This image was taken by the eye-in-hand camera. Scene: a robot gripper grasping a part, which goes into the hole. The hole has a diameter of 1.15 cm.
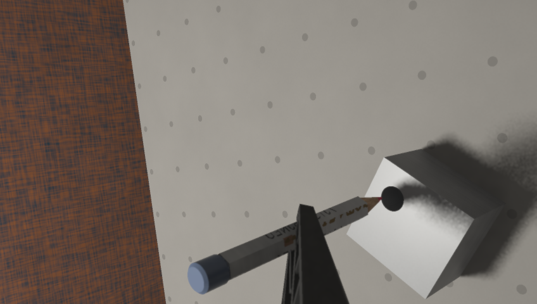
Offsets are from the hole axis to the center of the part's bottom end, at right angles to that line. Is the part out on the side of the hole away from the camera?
Yes
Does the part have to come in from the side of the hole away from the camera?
Yes
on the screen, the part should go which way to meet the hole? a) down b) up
a
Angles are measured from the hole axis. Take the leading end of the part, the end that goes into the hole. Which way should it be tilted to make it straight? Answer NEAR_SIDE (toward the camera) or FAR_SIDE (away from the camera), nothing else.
FAR_SIDE
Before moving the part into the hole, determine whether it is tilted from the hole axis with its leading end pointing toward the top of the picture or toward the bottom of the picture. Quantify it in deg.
up, 3°
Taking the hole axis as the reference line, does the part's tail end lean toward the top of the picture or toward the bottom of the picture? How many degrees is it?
down, 3°
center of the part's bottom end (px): (381,198)
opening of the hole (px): (392,198)
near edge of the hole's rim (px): (402,195)
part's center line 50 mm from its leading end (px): (308,229)
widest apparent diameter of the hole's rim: 26 px
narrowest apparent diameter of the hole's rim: 22 px
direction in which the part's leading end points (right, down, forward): [0.69, -0.18, 0.70]
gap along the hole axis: 4.5 mm
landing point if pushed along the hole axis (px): (386,196)
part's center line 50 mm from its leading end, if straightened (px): (310,221)
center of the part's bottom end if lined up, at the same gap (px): (386,200)
